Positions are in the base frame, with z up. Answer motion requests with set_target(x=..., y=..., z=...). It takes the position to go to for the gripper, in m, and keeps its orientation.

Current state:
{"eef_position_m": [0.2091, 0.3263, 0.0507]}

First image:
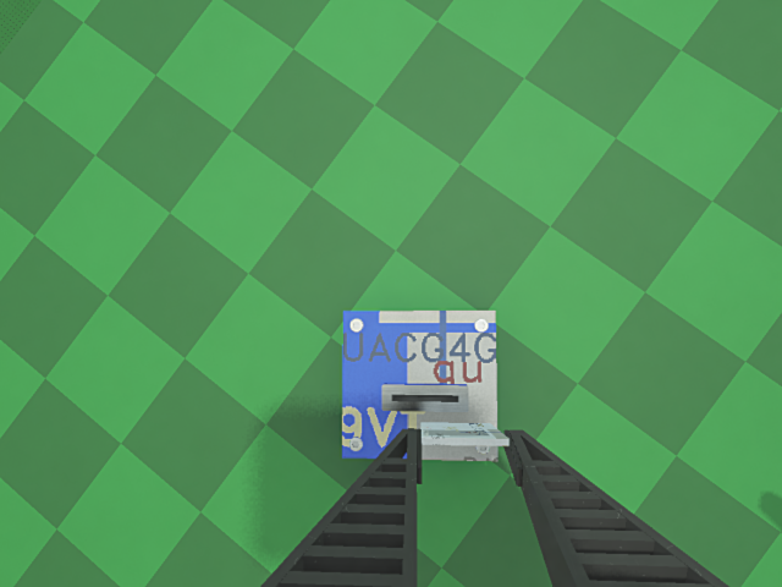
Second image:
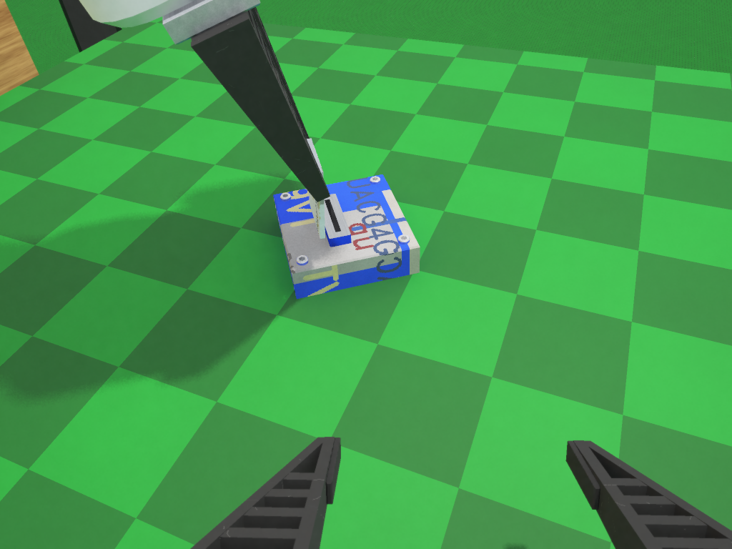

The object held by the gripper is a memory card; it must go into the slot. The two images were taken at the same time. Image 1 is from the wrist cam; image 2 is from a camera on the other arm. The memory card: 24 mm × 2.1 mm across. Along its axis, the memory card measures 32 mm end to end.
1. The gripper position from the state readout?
[0.2091, 0.3263, 0.0507]
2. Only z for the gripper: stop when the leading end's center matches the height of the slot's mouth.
set_target(x=0.2091, y=0.3263, z=0.0439)
